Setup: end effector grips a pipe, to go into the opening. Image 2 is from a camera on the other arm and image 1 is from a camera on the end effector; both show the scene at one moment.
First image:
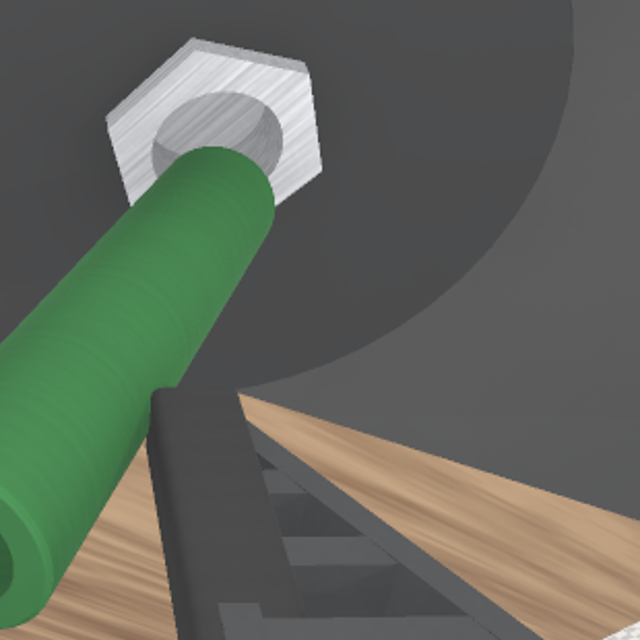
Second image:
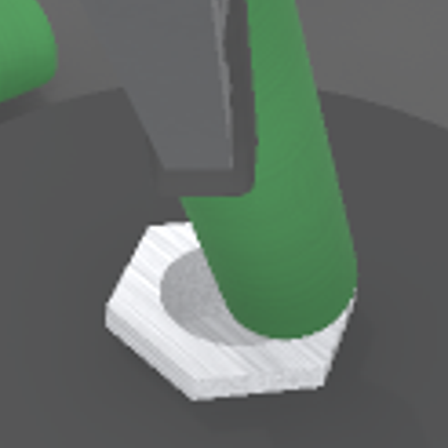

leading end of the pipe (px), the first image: [215, 203]
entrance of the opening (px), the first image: [217, 150]
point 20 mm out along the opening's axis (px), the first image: [242, 242]
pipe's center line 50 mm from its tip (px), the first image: [75, 388]
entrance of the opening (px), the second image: [233, 293]
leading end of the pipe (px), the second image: [288, 275]
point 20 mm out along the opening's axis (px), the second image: [250, 160]
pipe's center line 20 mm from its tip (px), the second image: [263, 200]
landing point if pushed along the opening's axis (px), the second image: [284, 299]
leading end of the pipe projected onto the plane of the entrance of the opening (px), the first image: [211, 187]
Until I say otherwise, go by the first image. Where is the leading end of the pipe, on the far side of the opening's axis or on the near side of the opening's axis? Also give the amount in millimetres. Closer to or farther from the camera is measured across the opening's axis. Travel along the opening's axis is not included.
far side, 6 mm
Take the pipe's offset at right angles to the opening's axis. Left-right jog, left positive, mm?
-2 mm
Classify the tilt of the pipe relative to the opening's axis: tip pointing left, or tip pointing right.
right
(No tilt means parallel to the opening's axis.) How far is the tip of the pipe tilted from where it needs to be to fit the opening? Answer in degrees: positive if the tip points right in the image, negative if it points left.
+19.3°
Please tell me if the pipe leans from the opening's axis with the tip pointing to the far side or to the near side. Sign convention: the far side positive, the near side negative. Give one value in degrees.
20.7
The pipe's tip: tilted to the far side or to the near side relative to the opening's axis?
far side
